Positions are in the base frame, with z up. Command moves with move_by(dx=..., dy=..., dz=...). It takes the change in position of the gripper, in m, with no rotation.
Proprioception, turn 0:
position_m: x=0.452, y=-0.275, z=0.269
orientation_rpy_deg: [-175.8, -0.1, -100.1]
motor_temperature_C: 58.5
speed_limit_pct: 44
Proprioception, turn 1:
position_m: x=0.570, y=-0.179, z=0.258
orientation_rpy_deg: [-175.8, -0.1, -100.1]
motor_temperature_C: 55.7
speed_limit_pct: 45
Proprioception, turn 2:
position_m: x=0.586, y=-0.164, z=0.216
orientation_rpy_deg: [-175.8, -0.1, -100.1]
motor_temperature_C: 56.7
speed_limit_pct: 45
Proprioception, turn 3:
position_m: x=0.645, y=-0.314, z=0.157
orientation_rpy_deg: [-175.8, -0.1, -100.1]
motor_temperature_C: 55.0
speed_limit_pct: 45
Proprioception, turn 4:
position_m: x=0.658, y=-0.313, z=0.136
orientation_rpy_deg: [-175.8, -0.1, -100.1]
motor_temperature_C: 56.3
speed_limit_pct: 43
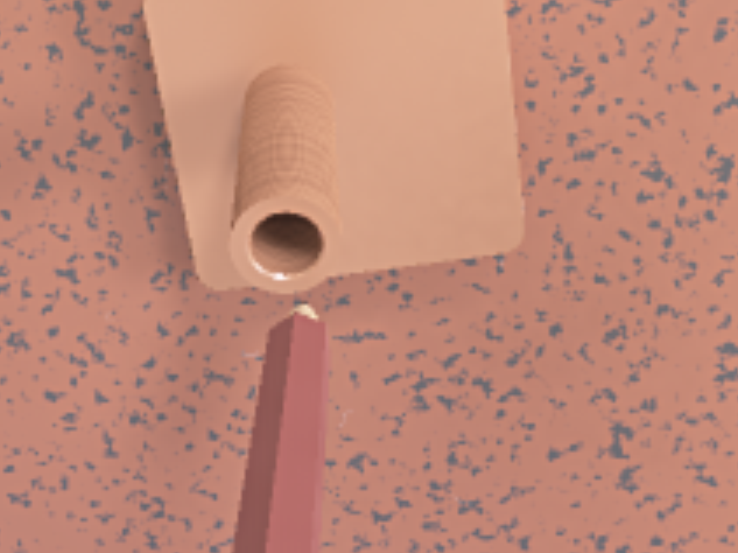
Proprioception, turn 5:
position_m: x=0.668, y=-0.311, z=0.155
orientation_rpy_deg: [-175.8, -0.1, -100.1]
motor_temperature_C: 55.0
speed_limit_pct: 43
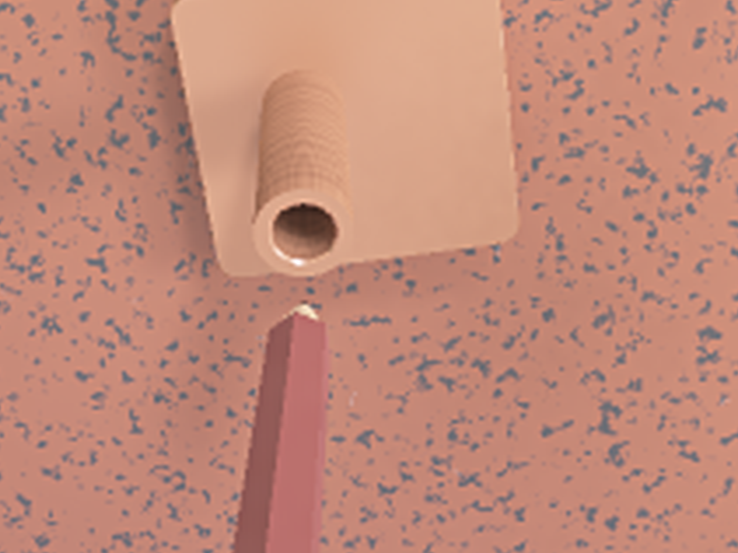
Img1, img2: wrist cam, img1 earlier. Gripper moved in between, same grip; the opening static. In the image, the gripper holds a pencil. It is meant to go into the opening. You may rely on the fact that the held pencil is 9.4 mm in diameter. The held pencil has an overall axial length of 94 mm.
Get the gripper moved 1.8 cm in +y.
move_by(dx=0.000, dy=0.018, dz=0.000)
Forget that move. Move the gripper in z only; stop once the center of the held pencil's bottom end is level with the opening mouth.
move_by(dx=0.000, dy=0.000, dz=-0.022)
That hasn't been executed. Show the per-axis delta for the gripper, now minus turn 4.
x=0.010, y=0.002, z=0.019
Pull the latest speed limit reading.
43%
